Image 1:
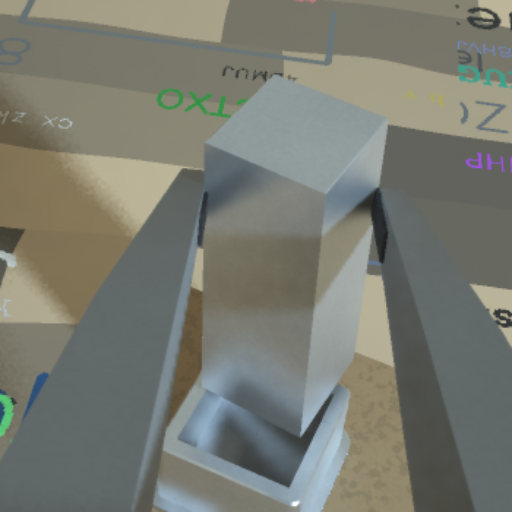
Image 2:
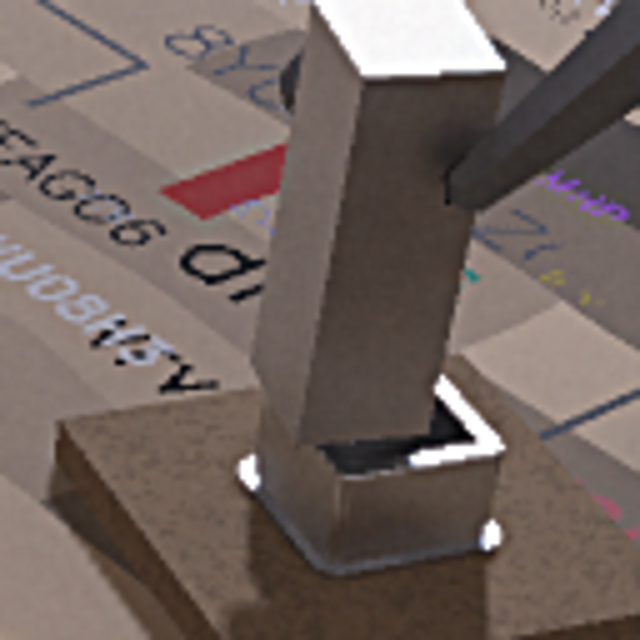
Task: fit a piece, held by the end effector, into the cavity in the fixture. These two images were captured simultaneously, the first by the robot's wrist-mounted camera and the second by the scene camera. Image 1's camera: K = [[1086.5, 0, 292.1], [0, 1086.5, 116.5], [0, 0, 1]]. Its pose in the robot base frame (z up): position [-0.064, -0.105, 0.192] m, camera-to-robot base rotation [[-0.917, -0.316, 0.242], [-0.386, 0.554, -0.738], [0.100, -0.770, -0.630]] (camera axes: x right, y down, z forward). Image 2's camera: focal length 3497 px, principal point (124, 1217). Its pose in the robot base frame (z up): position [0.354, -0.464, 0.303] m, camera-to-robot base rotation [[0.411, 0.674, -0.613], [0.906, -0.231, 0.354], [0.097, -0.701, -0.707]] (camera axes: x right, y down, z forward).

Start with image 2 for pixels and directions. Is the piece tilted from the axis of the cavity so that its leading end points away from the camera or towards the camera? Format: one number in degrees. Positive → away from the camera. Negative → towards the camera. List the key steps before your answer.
If it were straight, the piece would be seen about 59° from end-on
It's seen about 57° from end-on
Its tail end leans 59 - 57 = 2° towards the camera, so its leading end points away from the camera
So: 2
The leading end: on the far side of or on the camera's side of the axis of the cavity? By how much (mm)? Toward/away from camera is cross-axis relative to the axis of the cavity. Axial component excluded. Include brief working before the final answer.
Image 2: leading end at (338, 400), cavity at (384, 414)
Image 1: leading end at (278, 373), cavity at (257, 416)
Let g be the gap along the axis, d the offset away from image 2's camera, and s the offset to the right in image 2
s ≈ -7.0 mm
In image 2 it looks 0.9 mm out along the axis: 0.85 g + 0.52 d = 0.9
In image 1 it looks 8.1 mm out along the axis: 0.58 g - 0.63 d - 0.52 s = 8.1
Solving: g = 3.4 mm, d = -3.9 mm
So: 3.9 mm to the camera's side
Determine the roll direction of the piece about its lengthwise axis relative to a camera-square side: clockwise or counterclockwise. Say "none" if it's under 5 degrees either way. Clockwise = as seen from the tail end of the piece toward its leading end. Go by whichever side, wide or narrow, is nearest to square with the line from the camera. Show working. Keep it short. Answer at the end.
Across its leading end, its midline runs from (272, 405) to (403, 394)
Square to the camera, that would run from (268, 387) to (407, 413)
So it's rolled about 26° counterclockwise
So: Counterclockwise
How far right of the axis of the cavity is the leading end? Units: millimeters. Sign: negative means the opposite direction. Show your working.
Leading end at (338, 400), cavity at (384, 414)
Gap along the axis ≈ 3.5 mm
Pushed straight in, it lands at (334, 420)
Its miss has a component of 47.6 px left
Scale that way ≈ 6.78 px/mm
Offset = 47.6 / 6.78 = 7.0 mm
So: -7.0
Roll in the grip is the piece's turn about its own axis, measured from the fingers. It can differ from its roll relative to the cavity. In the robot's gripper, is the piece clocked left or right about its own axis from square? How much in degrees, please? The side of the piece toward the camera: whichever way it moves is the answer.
28 degrees left
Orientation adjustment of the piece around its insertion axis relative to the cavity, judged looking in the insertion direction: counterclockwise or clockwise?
counterclockwise
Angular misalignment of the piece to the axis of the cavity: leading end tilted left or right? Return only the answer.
Left
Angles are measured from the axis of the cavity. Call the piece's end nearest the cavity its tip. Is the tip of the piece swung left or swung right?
It's swung left.
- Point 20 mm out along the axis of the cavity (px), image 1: (266, 346)
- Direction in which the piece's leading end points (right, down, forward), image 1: [-0.06, 0.78, 0.62]
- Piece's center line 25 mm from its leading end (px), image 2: (367, 250)
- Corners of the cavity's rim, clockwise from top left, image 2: (286, 386), (414, 364), (483, 442), (352, 465)
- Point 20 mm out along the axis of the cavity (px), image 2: (404, 294)
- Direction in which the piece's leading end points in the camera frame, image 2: [-0.12, 0.67, 0.73]
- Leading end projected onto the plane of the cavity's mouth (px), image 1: (277, 384)
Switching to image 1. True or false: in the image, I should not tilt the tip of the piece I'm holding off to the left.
False
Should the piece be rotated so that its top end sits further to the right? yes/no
yes
